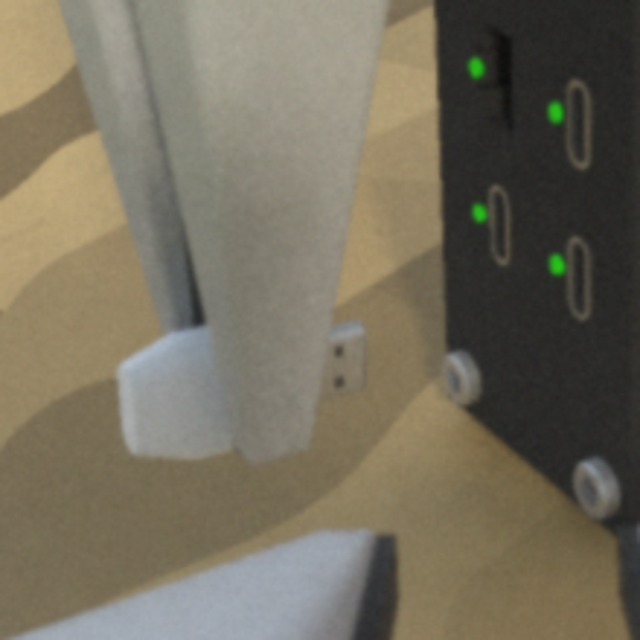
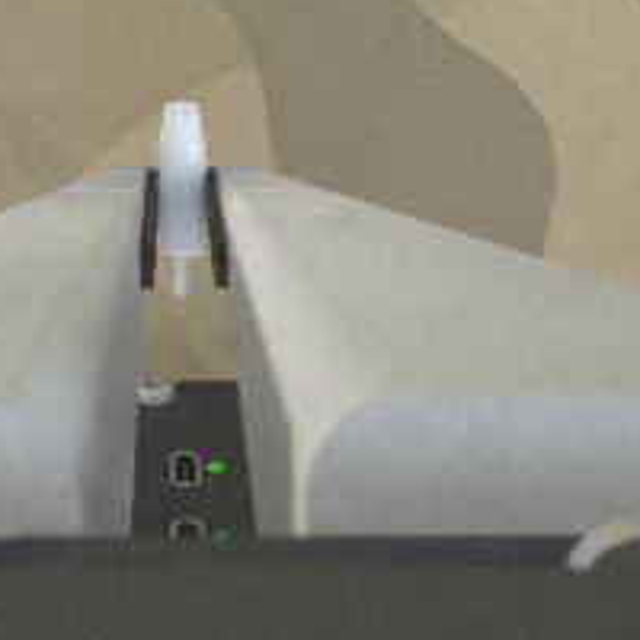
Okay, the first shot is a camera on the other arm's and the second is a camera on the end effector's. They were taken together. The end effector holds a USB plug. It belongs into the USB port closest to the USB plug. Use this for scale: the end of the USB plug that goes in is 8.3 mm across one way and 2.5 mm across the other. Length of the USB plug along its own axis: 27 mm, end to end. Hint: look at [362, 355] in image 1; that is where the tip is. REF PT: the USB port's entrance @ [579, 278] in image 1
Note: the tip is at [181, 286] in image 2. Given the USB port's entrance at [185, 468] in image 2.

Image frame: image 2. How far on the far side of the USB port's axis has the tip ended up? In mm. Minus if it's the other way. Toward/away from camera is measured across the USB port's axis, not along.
+1.9
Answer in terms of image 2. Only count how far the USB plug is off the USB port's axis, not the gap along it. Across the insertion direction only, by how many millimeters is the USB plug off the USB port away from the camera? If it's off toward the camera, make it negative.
+1.9 mm
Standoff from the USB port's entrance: 27.4 mm
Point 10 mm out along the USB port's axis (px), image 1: [502, 300]
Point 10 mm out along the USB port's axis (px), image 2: [183, 404]
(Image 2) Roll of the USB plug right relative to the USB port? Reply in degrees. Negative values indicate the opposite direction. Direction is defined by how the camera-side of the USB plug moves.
0.0
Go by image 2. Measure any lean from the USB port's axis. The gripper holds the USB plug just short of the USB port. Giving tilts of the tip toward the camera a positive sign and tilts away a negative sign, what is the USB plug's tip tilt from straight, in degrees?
-2.0°
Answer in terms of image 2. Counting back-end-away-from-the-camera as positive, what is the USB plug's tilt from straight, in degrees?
-2.0 degrees
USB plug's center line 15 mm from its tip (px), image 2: [181, 187]
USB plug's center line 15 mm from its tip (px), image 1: [232, 385]
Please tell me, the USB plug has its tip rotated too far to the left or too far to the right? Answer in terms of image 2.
Too far to the left.
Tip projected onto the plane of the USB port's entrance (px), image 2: [187, 461]
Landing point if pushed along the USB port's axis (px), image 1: [577, 293]
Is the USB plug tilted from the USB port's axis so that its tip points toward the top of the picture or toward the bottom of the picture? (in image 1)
Down
